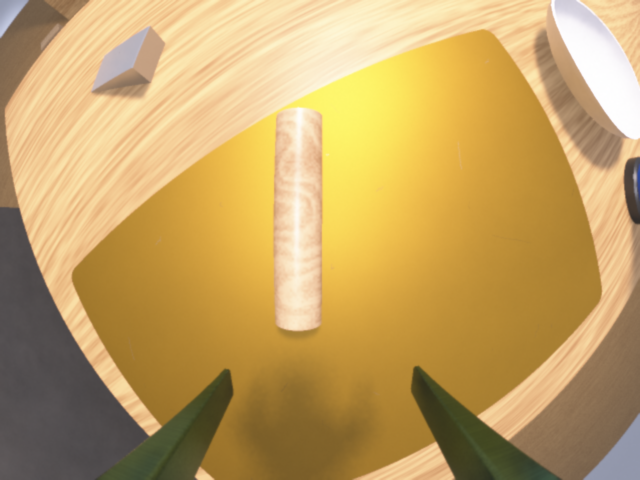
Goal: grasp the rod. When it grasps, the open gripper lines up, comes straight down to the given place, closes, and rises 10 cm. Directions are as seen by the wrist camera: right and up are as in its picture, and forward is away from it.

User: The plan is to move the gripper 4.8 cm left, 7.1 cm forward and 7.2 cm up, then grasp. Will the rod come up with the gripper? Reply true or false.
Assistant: false

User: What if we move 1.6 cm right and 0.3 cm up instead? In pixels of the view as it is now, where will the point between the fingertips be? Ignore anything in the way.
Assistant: (361, 376)

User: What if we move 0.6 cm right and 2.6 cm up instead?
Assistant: (337, 325)
